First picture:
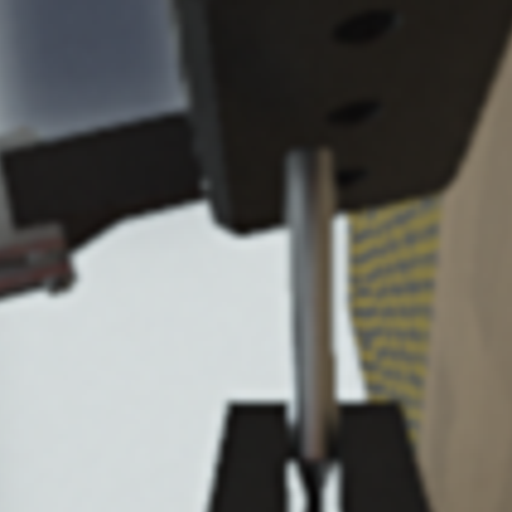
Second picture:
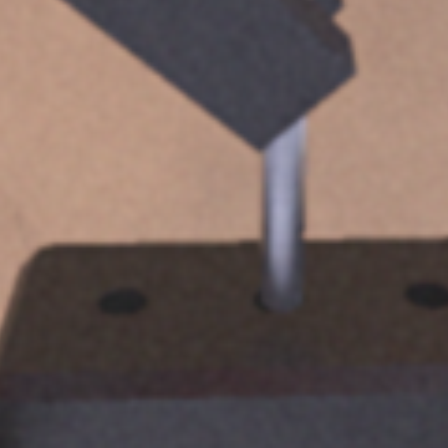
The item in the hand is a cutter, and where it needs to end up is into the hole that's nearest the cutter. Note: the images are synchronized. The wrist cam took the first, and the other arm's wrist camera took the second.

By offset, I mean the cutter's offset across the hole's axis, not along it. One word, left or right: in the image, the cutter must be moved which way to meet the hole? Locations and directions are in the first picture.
right
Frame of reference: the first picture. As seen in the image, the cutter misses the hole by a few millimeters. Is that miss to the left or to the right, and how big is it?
To the left, 5 mm
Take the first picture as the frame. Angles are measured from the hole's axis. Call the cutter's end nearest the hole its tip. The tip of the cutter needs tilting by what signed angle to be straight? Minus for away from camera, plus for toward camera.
+3°
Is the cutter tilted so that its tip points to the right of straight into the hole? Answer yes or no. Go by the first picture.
yes
